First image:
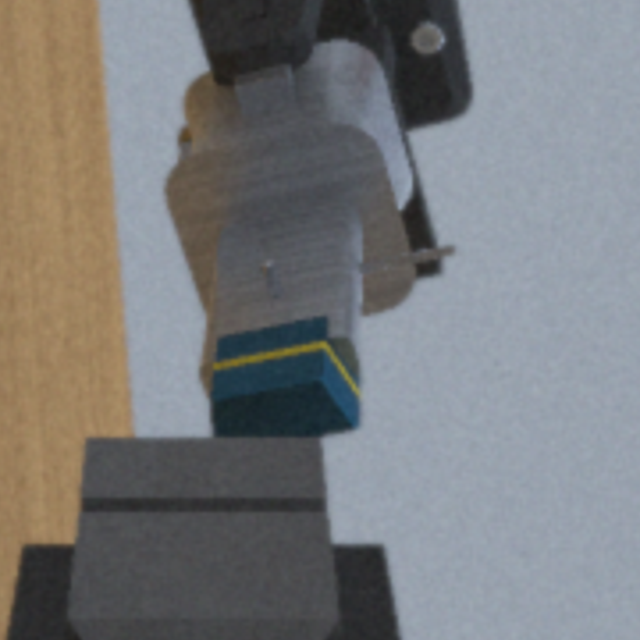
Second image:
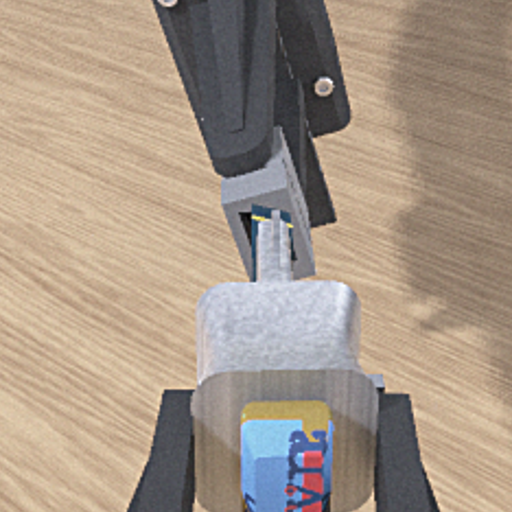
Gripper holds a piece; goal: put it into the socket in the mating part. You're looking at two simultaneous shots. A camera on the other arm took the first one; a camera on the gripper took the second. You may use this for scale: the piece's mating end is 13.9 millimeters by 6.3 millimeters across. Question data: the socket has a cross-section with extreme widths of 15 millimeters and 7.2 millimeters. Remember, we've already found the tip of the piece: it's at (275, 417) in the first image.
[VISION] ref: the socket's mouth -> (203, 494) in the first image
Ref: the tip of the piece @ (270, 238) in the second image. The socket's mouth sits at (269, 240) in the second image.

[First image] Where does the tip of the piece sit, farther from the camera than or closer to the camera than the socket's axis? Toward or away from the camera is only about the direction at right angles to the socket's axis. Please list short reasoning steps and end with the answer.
The first image: leading end at (275, 417), socket at (203, 494)
The second image: leading end at (270, 238), socket at (269, 240)
Let g be the gap along the axis, d the offset away from the first image's camera, and s the offset to the right in the first image
s ≈ 6.4 mm
In the first image it looks 6.7 mm out along the axis: 0.61 g - 0.79 d + 0.03 s = 6.7
In the second image it looks 0.2 mm across the axis (right is positive): -0.98 d - 0.18 s = 0.2
Solving: g = 8.9 mm, d = -1.4 mm
=> Closer
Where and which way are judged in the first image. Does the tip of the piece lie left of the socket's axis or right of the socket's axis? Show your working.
Leading end at (275, 417), socket at (203, 494)
Gap along the axis ≈ 8.9 mm
Pushed straight in, it lands at (279, 479)
Its miss has a component of 76.2 px right
Scale that way ≈ 11.83 px/mm
Offset = 76.2 / 11.83 = 6.4 mm
=> Right
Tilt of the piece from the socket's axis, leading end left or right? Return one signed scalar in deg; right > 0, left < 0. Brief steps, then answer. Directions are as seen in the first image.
Leading end at (275, 417)
50 mm back along its center line: (297, 155)
If it were straight, that would be at (259, 159)
The difference has a component of 37.4 px right
At about 8.85 px/mm, that's 37.4 / 8.85 = 4.2 mm
Its tail end leans asin(4.2 / 50) = 5° that way, so its leading end points left
=> -5
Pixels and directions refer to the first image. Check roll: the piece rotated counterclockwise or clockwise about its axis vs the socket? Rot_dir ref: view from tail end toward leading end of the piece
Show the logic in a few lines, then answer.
Across its leading end, its midline runs from (206, 430) to (345, 403)
Matched to the socket, that would run from (203, 413) to (347, 421)
So it's rolled about 17° clockwise
=> Clockwise
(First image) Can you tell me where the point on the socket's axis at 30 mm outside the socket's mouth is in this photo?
(203, 306)
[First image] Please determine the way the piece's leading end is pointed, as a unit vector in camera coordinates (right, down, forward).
[-0.08, 0.45, -0.89]
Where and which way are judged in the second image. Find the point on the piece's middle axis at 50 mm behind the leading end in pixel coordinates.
(283, 433)
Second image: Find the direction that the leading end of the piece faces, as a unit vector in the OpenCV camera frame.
[-0.05, -0.42, 0.90]
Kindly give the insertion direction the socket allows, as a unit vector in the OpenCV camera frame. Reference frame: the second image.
[-0.06, -0.50, 0.87]
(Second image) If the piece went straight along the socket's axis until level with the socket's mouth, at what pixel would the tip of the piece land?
(268, 209)
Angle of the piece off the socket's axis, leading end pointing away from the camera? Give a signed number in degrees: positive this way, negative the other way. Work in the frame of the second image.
+5
